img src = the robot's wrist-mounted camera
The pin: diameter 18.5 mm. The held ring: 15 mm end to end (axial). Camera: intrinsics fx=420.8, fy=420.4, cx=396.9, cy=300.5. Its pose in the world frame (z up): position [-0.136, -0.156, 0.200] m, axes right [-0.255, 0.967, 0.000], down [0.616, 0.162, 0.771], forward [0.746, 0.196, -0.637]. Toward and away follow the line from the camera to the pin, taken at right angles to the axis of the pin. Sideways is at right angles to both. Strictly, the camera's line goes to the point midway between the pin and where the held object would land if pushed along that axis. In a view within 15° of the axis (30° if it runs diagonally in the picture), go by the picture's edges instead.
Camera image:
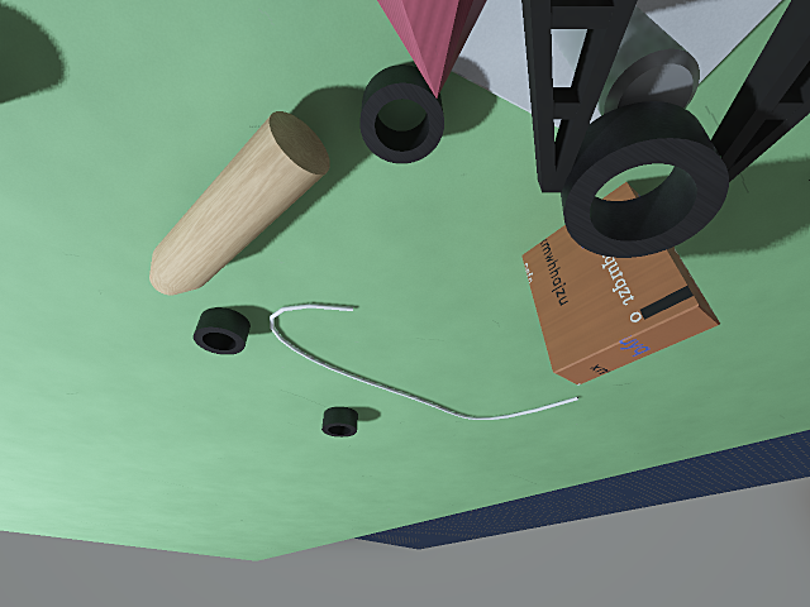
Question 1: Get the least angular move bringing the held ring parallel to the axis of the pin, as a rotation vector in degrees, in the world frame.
[-9, -2, 0]
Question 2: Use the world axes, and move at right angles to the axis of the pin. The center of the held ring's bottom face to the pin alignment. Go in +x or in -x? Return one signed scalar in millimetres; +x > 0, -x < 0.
-13.5
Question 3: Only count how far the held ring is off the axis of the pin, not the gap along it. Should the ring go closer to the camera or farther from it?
Closer
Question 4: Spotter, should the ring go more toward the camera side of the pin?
Yes
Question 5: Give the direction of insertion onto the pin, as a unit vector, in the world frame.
[0.00, 0.00, -1.00]
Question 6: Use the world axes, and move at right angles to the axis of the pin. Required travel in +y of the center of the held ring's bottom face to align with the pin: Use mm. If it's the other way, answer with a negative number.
-3.0
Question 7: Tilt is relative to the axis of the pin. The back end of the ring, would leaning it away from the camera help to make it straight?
Yes
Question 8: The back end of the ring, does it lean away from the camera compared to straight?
No
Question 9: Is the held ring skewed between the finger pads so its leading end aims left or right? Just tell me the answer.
right
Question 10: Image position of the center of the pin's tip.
(654,100)
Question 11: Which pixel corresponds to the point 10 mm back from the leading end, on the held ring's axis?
(636,191)
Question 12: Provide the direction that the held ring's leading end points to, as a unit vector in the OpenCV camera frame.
[0.16, -0.76, 0.63]
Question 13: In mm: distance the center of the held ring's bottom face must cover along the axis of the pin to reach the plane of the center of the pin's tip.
2.5 mm
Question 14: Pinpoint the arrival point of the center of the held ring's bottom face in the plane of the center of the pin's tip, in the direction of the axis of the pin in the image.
(624,159)
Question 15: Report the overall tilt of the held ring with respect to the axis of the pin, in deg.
9
